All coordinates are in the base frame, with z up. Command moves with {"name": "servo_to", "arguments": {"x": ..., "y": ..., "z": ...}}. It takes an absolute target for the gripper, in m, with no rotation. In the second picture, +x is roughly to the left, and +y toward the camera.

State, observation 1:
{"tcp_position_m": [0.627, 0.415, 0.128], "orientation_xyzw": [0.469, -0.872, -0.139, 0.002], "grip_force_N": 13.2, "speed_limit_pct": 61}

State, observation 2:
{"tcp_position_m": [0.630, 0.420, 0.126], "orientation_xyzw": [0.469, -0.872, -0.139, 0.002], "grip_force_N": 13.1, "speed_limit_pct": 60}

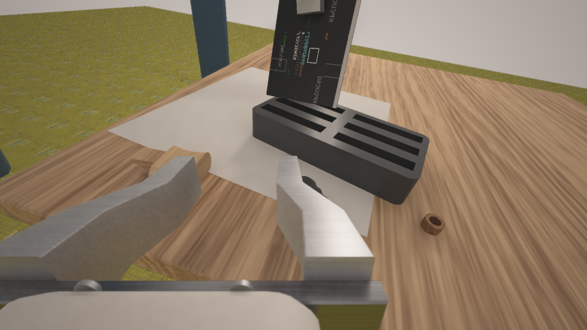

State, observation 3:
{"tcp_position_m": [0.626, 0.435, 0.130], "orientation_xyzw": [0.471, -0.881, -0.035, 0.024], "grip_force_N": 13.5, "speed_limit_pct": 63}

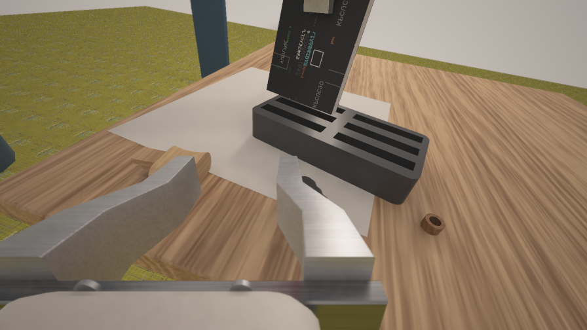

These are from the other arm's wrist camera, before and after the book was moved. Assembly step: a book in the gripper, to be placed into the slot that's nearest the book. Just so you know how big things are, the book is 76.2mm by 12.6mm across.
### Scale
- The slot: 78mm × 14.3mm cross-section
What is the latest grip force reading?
13.5 N

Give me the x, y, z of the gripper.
[0.626, 0.435, 0.130]

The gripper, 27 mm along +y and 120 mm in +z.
{"name": "servo_to", "arguments": {"x": 0.626, "y": 0.462, "z": 0.250}}
